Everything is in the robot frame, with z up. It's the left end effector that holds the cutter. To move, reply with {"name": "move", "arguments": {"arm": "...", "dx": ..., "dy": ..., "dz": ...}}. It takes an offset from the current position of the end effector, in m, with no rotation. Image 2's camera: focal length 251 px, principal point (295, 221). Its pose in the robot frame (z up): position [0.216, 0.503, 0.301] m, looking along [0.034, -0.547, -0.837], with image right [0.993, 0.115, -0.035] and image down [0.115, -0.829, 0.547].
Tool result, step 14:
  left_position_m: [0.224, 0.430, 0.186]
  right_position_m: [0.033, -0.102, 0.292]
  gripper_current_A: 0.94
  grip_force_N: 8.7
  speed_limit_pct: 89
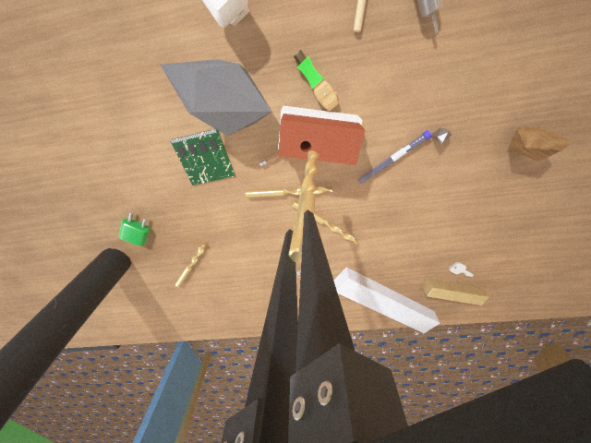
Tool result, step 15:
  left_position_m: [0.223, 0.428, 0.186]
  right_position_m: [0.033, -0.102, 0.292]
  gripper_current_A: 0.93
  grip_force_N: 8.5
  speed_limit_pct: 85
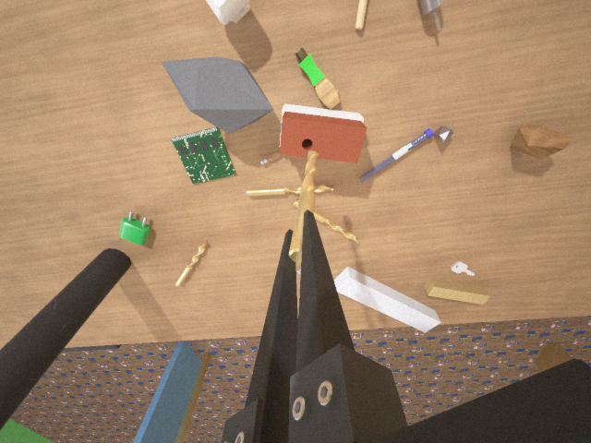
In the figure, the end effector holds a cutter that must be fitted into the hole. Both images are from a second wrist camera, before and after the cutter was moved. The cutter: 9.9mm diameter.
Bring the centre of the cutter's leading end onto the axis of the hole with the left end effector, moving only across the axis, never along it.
{"name": "move", "arguments": {"arm": "left", "dx": -0.005, "dy": -0.004, "dz": 0.000}}
